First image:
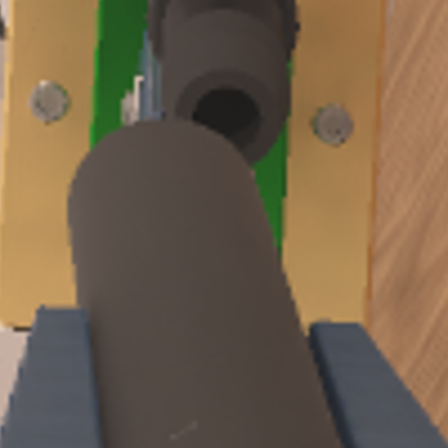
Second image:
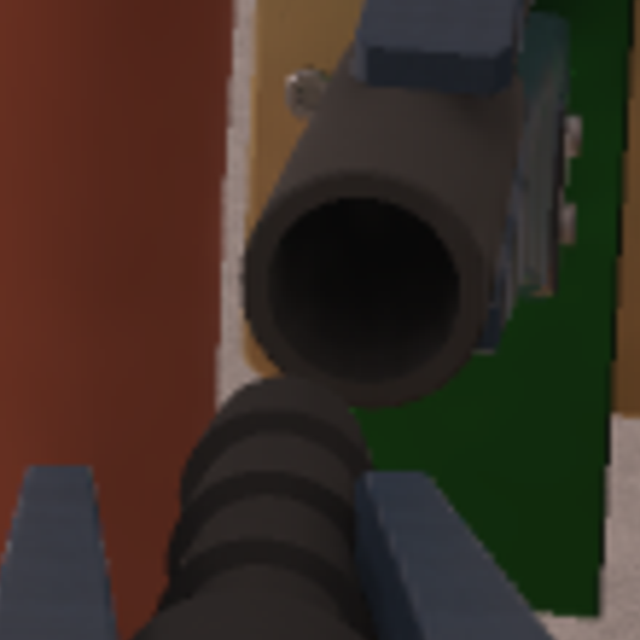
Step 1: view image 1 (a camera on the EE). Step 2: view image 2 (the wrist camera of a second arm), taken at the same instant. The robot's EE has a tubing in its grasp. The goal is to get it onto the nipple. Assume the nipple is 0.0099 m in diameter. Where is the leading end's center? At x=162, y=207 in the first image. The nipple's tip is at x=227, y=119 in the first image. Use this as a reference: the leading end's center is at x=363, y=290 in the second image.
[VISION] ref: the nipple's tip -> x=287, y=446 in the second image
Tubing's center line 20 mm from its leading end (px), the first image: x=189, y=329
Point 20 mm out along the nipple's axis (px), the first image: x=230, y=202
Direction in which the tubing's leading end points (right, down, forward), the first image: [0.06, -0.19, 0.98]
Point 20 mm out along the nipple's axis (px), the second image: x=303, y=307
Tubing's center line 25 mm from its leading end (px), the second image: x=398, y=188
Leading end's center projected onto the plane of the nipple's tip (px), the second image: x=357, y=372
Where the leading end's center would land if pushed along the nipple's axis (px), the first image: x=164, y=158

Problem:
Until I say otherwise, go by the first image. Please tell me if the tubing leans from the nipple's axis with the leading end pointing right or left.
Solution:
Left

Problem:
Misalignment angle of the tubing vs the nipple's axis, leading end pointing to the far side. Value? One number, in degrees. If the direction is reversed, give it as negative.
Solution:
-4

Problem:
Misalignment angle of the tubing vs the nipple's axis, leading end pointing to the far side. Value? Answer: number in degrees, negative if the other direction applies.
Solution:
-4

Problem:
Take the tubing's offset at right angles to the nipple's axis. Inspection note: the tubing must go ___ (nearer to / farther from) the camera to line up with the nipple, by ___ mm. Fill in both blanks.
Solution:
Nearer to, 3.1 mm

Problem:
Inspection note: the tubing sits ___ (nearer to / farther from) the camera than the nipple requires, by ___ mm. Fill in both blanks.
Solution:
Farther from, 3.1 mm

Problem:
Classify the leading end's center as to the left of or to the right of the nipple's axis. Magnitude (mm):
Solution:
Left, 4.5 mm

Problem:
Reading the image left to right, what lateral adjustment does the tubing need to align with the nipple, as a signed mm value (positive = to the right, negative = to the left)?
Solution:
+4.5 mm
